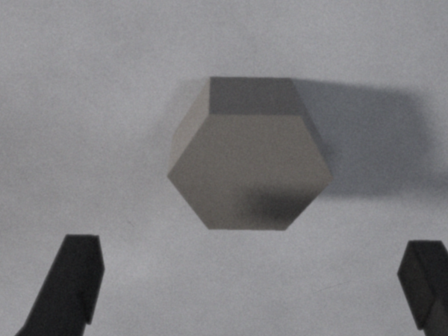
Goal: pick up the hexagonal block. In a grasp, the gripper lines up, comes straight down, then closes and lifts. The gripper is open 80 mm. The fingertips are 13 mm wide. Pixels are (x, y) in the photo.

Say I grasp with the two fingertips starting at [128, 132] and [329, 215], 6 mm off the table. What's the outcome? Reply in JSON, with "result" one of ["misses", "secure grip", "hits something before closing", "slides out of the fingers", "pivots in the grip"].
{"result": "secure grip"}
